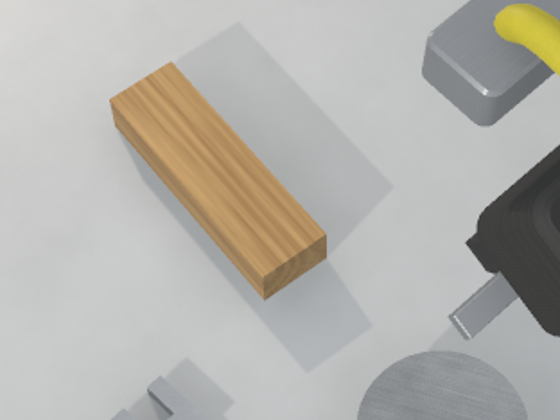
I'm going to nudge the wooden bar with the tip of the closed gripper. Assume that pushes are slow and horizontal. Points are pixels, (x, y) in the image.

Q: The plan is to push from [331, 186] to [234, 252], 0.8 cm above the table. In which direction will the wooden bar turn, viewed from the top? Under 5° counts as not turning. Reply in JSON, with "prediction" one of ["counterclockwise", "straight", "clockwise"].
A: {"prediction": "clockwise"}
